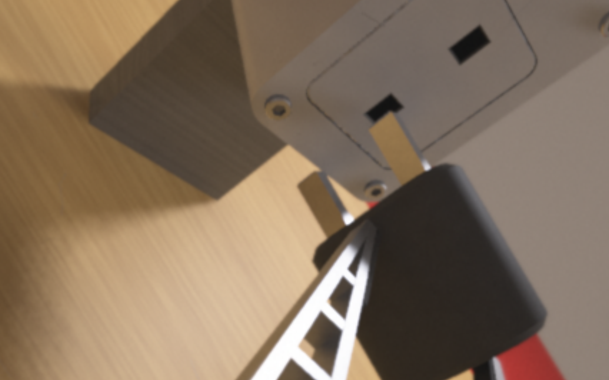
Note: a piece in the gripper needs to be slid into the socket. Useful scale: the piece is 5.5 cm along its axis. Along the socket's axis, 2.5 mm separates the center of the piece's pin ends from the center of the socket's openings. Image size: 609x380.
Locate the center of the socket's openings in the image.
(425, 79)
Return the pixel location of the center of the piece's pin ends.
(344, 149)
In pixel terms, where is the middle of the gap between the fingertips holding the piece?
(429, 300)
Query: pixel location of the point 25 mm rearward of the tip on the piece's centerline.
(400, 245)
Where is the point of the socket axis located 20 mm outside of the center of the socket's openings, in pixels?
(454, 141)
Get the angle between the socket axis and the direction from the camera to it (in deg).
40
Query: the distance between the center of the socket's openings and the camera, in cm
13.0 cm
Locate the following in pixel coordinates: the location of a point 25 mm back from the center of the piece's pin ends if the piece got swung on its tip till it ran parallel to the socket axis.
(370, 232)
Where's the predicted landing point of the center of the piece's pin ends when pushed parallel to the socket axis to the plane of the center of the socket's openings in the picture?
(342, 142)
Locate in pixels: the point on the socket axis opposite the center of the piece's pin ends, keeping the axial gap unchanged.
(428, 86)
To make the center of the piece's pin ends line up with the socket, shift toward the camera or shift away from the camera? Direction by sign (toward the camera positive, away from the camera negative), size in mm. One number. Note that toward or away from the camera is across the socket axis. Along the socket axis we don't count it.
7.0
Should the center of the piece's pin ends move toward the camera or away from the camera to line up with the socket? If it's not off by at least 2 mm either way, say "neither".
Toward
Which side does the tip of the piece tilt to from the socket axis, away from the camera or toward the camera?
Toward
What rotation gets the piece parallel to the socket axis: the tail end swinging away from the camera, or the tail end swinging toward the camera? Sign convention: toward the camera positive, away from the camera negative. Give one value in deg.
32
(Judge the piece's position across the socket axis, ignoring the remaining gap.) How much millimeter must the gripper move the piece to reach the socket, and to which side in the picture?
21.7 mm to the right
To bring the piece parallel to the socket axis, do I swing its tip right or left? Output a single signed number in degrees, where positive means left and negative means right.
-10
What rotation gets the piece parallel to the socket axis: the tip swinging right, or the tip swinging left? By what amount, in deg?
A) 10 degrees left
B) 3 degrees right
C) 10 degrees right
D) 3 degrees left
C
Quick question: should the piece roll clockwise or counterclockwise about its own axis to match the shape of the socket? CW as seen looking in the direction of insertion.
Clockwise
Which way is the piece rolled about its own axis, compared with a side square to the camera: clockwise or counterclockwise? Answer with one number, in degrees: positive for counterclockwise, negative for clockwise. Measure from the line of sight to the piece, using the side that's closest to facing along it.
21
